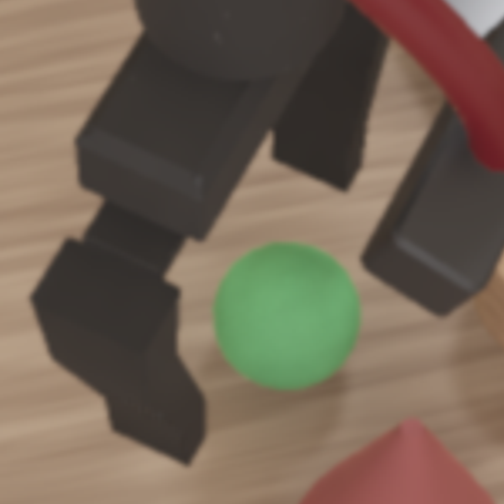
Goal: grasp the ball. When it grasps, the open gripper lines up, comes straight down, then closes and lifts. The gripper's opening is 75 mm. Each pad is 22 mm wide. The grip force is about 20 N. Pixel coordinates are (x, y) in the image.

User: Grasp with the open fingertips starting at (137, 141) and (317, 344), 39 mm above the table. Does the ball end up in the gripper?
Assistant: No
